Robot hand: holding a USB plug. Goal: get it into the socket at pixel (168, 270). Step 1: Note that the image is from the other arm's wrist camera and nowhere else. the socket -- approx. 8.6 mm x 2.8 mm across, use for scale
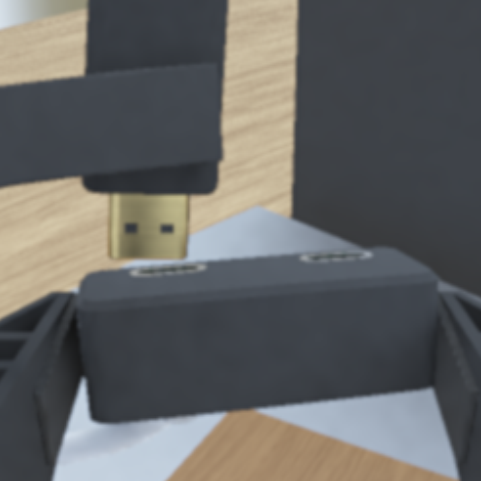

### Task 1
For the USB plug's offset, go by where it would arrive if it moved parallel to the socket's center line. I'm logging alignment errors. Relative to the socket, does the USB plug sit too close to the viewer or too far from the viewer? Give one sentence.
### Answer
It sits too close to the viewer.

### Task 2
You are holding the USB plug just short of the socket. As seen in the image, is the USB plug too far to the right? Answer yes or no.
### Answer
No

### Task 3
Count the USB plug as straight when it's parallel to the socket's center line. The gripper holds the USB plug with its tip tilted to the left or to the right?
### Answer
The tip is tilted to the left.
